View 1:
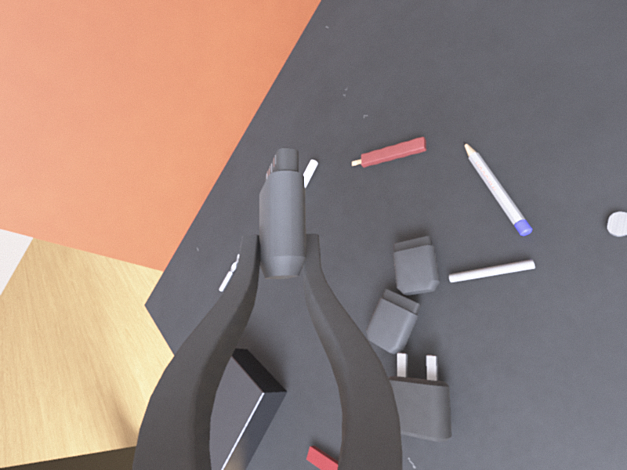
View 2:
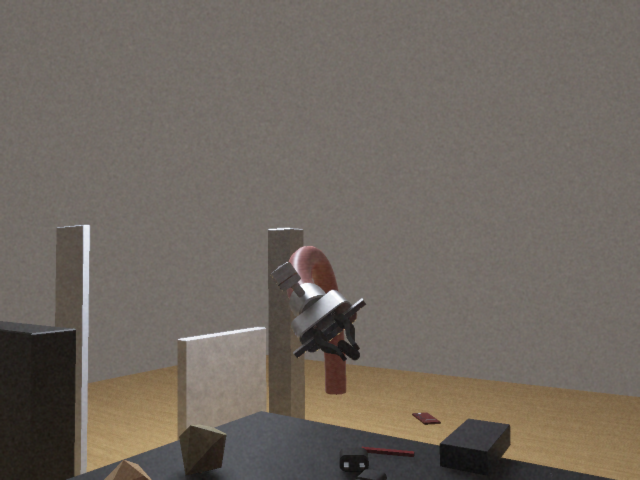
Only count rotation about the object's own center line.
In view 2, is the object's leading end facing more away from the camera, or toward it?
Toward
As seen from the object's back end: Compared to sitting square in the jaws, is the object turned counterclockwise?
No
